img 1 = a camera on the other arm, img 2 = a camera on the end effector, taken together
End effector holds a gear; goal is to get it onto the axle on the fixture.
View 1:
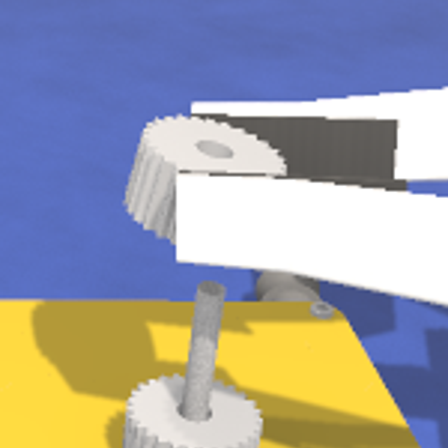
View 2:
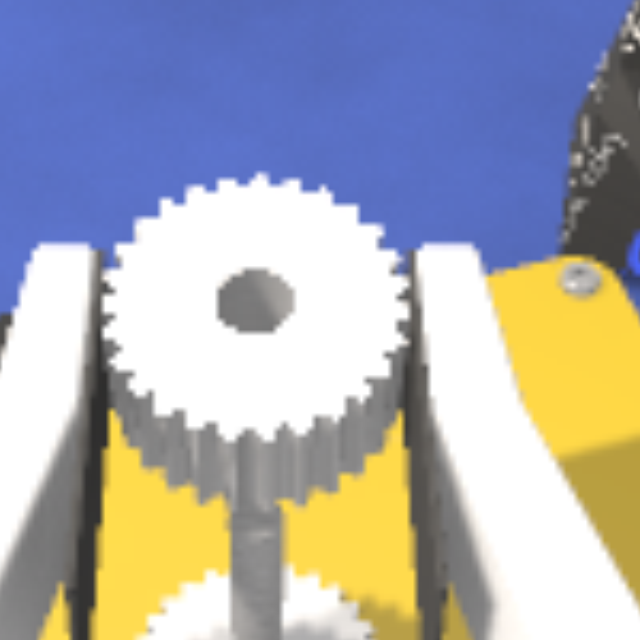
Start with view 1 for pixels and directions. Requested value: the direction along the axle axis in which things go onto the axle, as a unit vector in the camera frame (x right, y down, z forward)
[-0.04, 0.90, 0.43]
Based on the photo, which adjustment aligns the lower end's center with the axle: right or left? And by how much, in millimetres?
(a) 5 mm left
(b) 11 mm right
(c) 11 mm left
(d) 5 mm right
d
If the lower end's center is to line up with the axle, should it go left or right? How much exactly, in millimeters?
right, 5 mm
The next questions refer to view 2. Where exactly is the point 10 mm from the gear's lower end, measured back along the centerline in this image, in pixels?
(255, 325)
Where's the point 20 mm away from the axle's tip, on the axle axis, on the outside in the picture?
(254, 384)
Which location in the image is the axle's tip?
(256, 517)
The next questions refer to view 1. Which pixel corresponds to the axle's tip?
(211, 288)
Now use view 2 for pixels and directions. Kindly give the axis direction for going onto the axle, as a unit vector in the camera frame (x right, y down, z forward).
[0.01, 0.80, 0.61]
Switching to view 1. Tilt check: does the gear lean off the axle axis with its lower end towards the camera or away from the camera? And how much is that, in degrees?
away, 1°
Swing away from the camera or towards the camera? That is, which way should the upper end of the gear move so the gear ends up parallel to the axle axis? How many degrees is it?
away, 1°
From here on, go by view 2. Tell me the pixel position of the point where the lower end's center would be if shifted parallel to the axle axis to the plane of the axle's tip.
(257, 476)
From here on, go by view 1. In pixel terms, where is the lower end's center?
(194, 215)
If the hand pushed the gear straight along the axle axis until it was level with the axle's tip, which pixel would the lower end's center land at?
(185, 283)
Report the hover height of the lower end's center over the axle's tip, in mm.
14 mm
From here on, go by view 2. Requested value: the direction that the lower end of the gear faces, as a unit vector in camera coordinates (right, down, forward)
[0.01, 0.69, 0.72]
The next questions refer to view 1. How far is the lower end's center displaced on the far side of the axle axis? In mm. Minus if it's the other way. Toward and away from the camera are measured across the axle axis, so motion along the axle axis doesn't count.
0
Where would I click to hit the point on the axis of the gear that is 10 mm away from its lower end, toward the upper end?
(209, 167)
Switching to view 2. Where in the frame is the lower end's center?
(257, 383)
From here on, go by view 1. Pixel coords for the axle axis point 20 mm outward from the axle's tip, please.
(224, 190)
